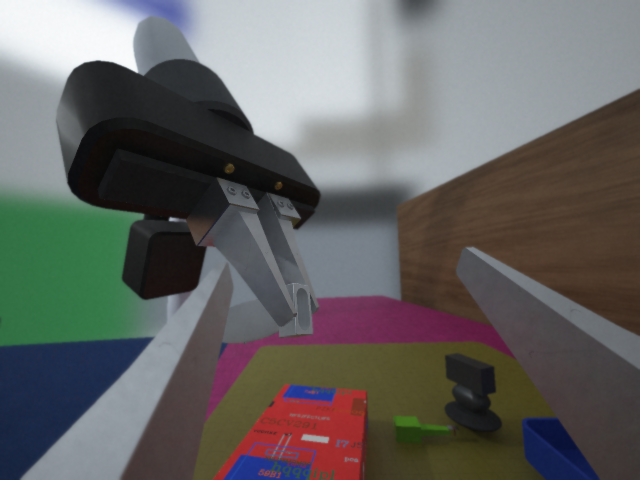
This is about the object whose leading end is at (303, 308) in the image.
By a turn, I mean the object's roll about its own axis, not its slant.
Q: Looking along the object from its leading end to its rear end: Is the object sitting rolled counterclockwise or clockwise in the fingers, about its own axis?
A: Clockwise
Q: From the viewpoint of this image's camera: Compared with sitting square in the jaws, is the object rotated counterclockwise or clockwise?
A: Clockwise
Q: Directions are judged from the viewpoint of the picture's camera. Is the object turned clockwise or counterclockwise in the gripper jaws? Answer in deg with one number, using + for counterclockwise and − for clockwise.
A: -12
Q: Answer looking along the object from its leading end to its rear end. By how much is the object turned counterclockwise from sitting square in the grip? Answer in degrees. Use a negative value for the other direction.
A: -12
